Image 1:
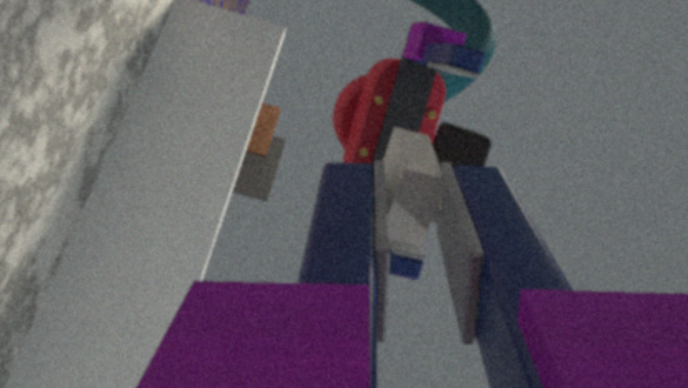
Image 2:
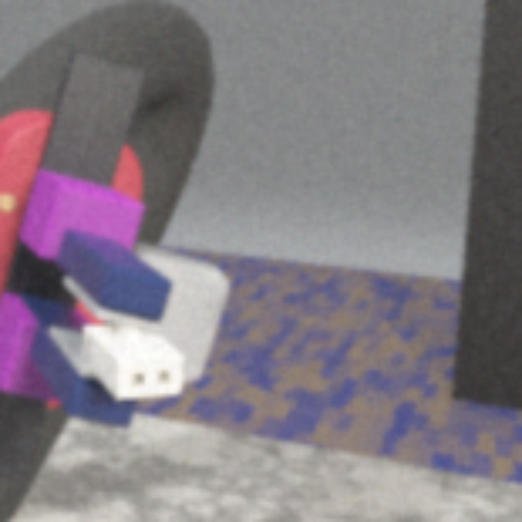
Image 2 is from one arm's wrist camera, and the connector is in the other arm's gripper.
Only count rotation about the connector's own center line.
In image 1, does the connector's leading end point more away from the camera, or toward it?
away
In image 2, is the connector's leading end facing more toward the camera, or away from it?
toward
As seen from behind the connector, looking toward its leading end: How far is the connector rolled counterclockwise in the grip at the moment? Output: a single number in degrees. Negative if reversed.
-15
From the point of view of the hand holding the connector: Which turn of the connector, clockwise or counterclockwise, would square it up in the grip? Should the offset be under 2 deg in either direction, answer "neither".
counterclockwise
